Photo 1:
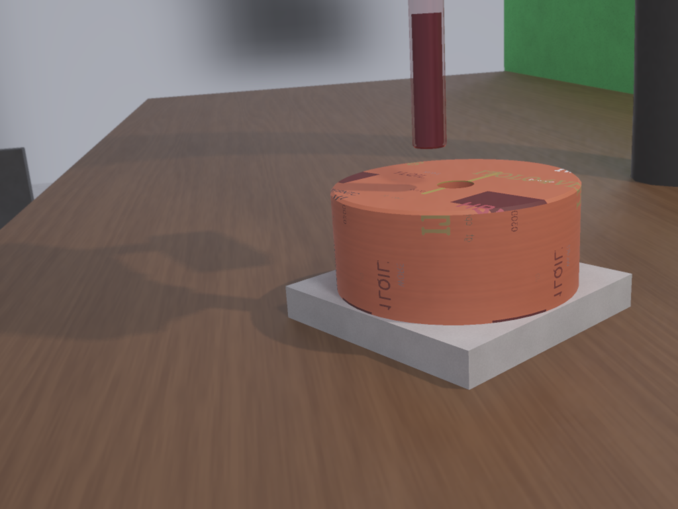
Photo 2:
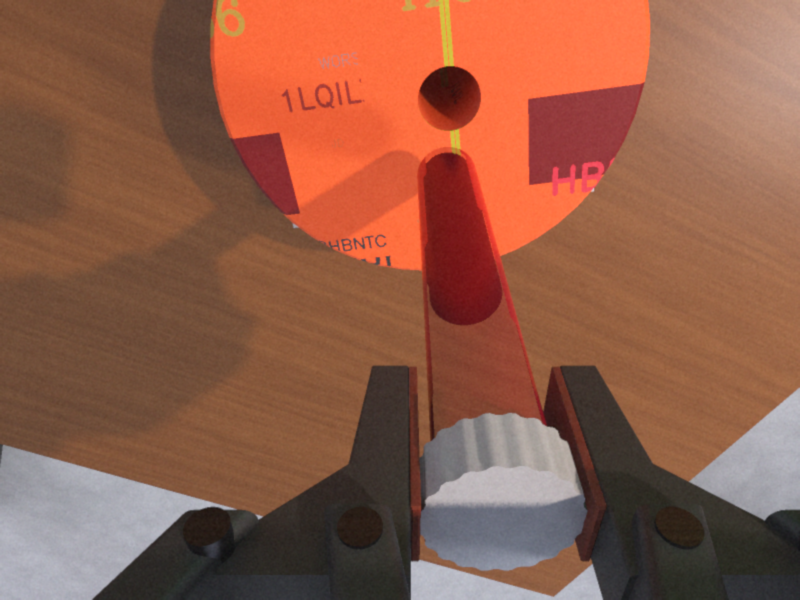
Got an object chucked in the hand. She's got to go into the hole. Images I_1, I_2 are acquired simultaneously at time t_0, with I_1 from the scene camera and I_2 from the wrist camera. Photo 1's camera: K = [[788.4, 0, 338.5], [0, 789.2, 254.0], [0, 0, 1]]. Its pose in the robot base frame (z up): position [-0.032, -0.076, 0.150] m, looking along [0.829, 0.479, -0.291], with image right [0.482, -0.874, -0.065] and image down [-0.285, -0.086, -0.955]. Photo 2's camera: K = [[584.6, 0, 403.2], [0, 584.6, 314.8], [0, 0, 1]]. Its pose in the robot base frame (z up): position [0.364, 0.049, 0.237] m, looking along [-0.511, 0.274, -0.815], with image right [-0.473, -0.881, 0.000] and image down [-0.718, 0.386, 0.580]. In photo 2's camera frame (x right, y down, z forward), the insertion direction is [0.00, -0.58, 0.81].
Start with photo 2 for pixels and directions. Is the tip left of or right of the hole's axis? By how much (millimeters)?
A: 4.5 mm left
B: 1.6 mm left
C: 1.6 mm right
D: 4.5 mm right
A
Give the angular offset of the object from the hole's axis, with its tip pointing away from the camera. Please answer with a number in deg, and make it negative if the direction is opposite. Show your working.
If it were straight, the object would be seen about 22° from end-on
It's seen about 22° from end-on
Its tail end leans 22 - 22 = 0°
Answer: 0
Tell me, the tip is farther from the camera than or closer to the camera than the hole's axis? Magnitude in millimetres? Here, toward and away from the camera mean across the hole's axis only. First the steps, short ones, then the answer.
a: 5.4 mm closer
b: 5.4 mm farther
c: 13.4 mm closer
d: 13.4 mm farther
Photo 2: tip at x=446, y=174, hole at x=449, y=99
Photo 1: tip at x=429, y=146, hole at x=455, y=184
Let g be the gap along the axis, d the offset away from photo 2's camera, and s the offset to the right in photo 2
s ≈ -4.5 mm
In photo 2 it looks 18.0 mm out along the axis: 0.27 g + 0.96 d + 0.05 s = 18.0
In photo 1 it looks 17.9 mm out along the axis: 0.98 g - 0.17 d - 0.13 s = 17.9
Solving: g = 20.0 mm, d = 13.4 mm
Answer: d
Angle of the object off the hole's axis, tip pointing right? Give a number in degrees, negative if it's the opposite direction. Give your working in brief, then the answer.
Tip at x=446, y=174
50 mm back along its center line: x=461, y=269
If it were straight, that would be at x=461, y=271
The difference has a component of 0.5 px right
At about 5.11 px/mm, that's 0.5 / 5.11 = 0.1 mm
Its tail end leans asin(0.1 / 50) = 0° that way
Answer: 0
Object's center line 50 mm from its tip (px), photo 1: x=426, y=35
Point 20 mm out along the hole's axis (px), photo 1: x=454, y=142
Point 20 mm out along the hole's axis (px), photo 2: x=454, y=121
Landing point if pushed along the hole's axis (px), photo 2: x=442, y=148
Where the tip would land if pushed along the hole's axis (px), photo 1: x=430, y=188
